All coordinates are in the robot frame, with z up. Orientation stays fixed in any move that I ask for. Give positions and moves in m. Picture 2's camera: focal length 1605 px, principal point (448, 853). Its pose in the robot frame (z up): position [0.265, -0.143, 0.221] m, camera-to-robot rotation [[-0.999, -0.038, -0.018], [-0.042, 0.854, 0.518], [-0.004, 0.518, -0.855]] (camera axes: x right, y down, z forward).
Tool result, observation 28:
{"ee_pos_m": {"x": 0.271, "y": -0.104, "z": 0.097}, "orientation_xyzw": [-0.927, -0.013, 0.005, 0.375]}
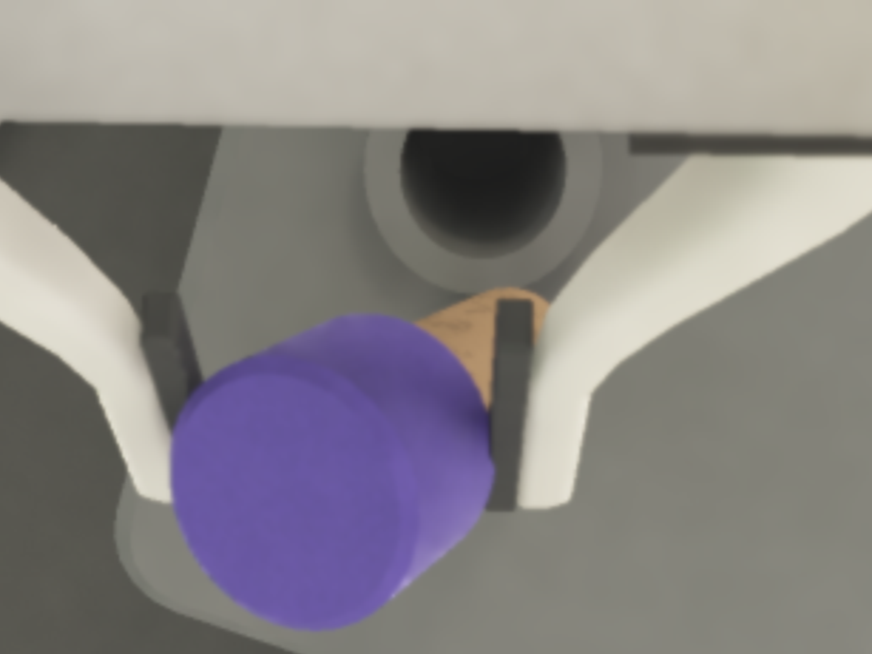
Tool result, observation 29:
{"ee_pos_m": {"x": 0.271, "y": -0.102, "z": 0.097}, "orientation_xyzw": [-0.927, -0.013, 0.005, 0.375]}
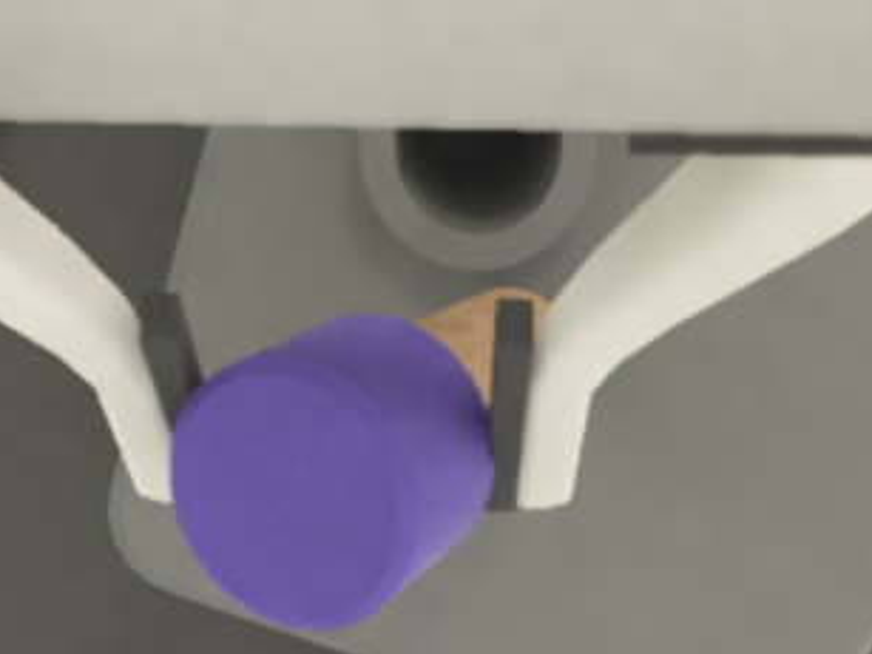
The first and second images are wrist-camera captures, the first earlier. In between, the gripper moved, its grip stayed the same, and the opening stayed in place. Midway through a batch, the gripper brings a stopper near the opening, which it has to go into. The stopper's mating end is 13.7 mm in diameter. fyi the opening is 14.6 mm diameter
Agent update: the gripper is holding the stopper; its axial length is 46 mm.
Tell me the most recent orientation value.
[-0.927, -0.013, 0.005, 0.375]

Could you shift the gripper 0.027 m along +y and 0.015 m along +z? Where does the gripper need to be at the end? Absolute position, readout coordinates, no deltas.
{"x": 0.271, "y": -0.075, "z": 0.112}
